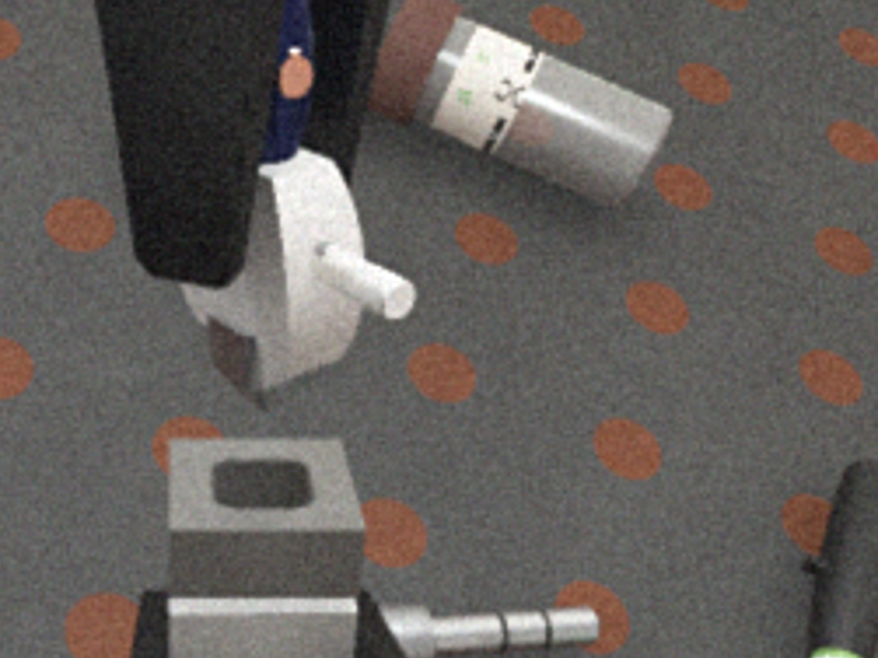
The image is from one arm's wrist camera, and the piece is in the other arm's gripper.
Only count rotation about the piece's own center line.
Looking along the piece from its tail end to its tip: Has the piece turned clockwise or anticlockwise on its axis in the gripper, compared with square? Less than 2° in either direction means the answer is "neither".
clockwise
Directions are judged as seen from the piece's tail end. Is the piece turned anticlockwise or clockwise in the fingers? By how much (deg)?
clockwise, 26°
